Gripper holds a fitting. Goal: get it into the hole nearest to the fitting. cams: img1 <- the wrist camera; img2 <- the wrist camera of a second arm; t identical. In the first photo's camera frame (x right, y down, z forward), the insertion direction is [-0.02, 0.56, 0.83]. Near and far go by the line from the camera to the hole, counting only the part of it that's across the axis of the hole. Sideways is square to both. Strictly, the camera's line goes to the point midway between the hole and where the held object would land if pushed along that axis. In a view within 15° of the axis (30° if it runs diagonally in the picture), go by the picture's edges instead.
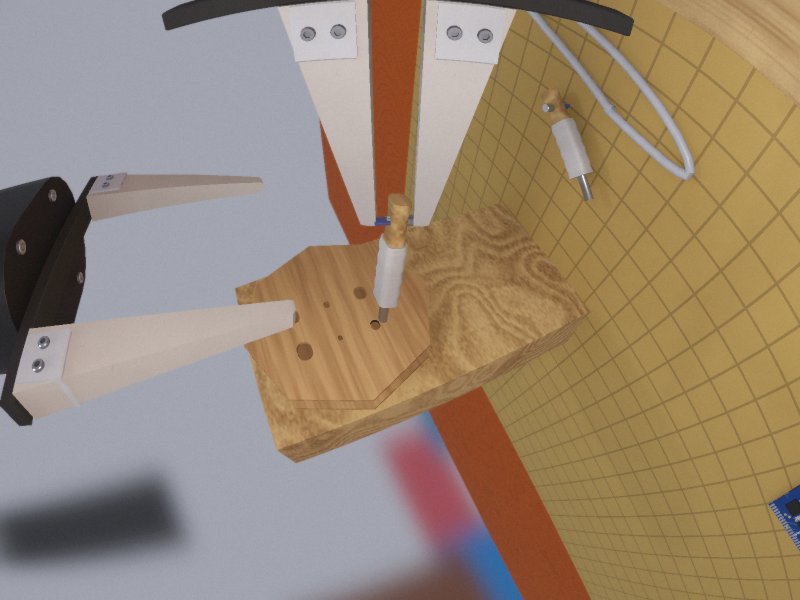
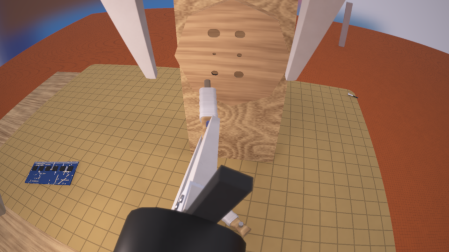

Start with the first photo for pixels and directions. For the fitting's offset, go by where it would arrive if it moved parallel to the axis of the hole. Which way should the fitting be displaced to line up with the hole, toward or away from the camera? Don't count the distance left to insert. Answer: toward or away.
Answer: away
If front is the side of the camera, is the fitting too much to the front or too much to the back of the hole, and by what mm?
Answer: Too much to the front, 4 mm.
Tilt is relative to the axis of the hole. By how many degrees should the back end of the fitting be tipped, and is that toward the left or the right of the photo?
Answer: 8°, toward the left.
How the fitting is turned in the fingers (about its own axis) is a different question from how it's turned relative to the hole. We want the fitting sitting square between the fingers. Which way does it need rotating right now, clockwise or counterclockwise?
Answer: It needs rotating clockwise, by 20°.
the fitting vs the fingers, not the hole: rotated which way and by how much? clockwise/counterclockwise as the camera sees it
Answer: counterclockwise, 20°
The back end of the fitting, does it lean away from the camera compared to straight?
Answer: Yes
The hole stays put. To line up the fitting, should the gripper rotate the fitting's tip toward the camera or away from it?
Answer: Rotate the tip 16° away from the camera.
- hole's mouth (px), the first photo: (375, 324)
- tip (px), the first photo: (382, 319)
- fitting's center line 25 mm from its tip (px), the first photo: (388, 277)
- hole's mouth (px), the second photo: (214, 73)
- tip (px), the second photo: (207, 80)
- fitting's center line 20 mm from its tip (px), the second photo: (207, 97)
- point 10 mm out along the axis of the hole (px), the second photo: (212, 78)
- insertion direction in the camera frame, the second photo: [0.14, -0.64, 0.76]
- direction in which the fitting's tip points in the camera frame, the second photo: [-0.07, -0.80, 0.59]
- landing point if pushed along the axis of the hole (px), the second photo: (209, 74)
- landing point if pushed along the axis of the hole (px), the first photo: (383, 330)
